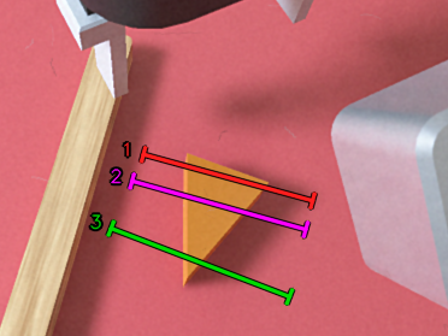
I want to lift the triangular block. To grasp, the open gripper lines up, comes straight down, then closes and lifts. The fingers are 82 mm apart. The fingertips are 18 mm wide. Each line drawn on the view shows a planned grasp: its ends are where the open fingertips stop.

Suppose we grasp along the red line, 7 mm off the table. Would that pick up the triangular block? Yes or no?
Yes
